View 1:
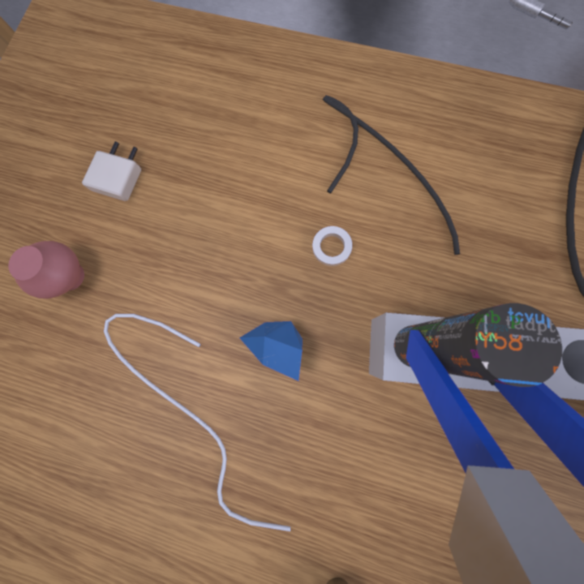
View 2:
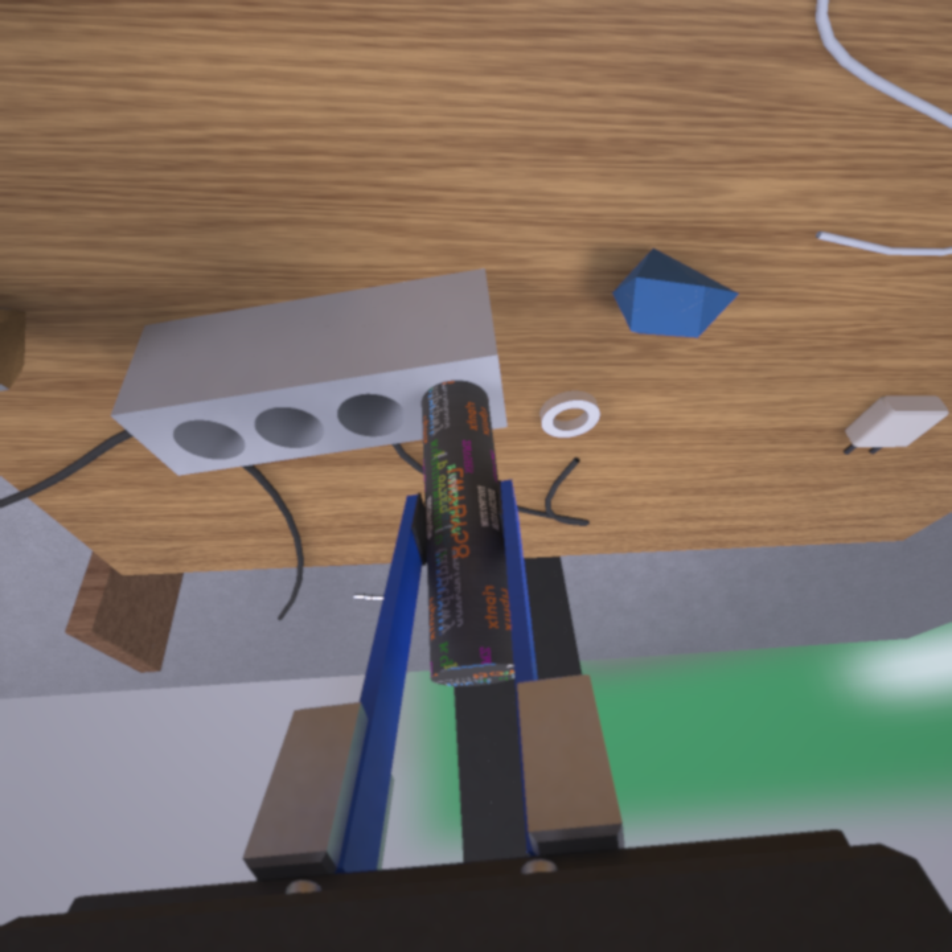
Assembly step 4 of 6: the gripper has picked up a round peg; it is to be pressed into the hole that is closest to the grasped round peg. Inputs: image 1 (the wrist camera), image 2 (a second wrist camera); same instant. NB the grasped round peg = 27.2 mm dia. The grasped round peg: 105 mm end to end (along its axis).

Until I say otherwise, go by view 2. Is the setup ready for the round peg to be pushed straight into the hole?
Yes. It's lined up and straight, so slide it straight in.
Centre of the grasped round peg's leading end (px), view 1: (415, 346)
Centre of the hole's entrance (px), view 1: (415, 346)
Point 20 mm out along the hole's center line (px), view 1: (426, 346)
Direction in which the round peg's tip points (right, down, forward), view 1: [0.05, 0.18, 0.98]
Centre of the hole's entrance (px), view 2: (455, 403)
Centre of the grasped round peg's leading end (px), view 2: (455, 404)
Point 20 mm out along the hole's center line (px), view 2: (458, 443)
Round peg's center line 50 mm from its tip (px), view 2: (463, 512)
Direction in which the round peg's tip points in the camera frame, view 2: [-0.08, -0.83, 0.55]
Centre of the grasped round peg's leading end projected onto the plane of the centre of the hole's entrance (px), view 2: (455, 403)
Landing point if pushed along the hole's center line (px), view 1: (415, 346)
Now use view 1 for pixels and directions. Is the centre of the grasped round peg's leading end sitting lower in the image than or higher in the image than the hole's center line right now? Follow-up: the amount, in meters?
0.0000 m
